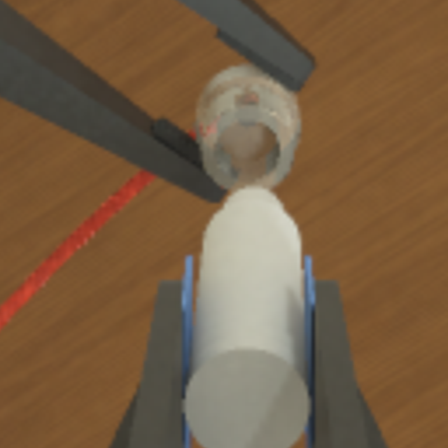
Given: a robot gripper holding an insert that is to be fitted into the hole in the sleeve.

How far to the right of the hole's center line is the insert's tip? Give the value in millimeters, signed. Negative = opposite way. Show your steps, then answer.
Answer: Tip at (252,216), hole at (247,151)
Gap along the axis ≈ 18.6 mm
Pushed straight in, it lands at (252,179)
Its miss has a component of 4.6 px to the right
Scale that way ≈ 5.9 px/mm
Offset = 4.6 / 5.9 = 0.8 mm
So: +0.8
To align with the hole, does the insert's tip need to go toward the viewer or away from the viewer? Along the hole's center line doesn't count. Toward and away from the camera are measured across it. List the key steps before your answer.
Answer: Tip at (252,216), hole at (247,151)
Gap along the axis ≈ 18.6 mm
Pushed straight in, it lands at (252,179)
Its miss has a component of 27.6 px away from the viewer
Scale that way ≈ 5.65 px/mm
Offset = 27.6 / 5.65 = 4.9 mm
So: toward
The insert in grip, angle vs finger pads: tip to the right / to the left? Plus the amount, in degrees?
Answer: right, 1°
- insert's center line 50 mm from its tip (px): (248,356)
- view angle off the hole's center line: 17°
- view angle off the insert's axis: 20°
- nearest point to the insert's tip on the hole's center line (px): (247,186)
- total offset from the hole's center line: 5.0 mm
